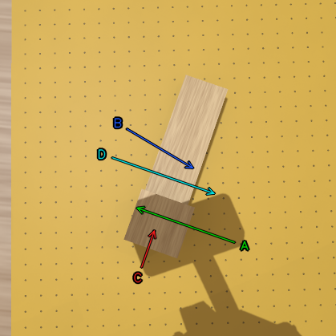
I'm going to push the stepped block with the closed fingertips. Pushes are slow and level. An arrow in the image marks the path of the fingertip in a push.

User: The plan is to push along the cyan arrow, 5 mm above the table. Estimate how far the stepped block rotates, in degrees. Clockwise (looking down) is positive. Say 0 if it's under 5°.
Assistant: 45
